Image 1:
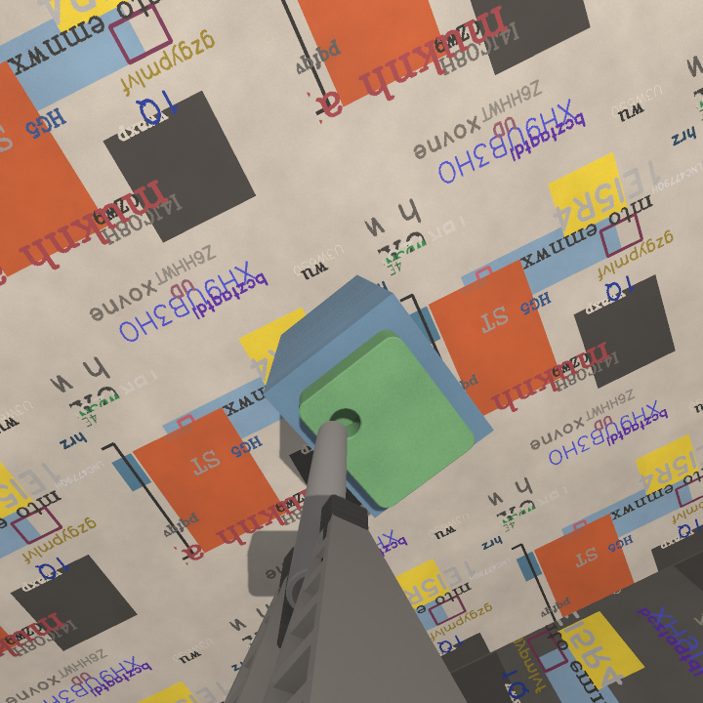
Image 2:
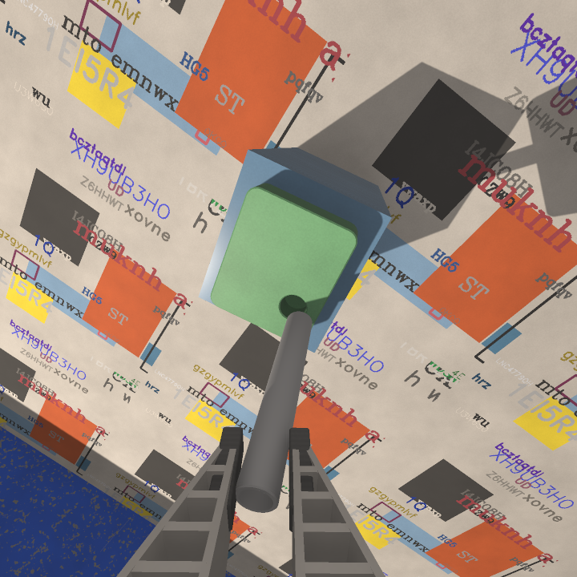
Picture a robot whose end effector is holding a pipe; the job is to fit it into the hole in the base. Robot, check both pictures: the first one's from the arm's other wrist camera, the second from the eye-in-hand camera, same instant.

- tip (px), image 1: [332, 434]
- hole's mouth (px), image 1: [345, 424]
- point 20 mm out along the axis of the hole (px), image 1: [350, 449]
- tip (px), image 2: [299, 322]
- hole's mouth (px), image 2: [292, 307]
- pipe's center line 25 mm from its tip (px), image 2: [289, 361]
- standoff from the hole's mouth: 5.4 mm
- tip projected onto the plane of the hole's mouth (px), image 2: [301, 316]
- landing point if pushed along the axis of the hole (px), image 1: [331, 428]
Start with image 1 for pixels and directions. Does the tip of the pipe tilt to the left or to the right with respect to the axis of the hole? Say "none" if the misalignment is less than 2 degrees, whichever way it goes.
right
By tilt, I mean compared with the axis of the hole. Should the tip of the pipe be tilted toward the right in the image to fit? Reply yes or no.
no
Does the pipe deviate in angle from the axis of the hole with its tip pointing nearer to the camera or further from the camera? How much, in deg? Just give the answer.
3 degrees further
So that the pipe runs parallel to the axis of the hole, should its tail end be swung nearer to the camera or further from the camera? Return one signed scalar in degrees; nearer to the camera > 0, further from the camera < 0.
-3
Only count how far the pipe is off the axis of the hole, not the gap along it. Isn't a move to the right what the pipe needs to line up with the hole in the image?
Yes
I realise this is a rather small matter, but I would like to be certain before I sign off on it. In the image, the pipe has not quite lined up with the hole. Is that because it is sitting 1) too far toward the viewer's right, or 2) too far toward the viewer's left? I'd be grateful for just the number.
2
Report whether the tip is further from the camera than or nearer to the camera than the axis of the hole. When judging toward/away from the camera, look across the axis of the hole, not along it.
further
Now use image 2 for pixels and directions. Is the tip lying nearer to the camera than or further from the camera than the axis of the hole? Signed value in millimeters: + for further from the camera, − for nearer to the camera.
+2.4
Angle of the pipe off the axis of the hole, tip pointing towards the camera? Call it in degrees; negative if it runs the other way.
+5
